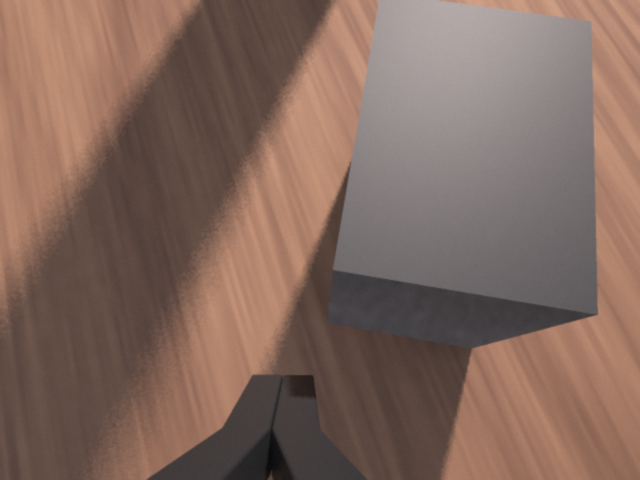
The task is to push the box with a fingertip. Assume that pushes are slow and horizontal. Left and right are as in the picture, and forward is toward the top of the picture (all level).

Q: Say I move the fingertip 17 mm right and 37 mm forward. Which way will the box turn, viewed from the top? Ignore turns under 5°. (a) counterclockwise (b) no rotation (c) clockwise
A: c
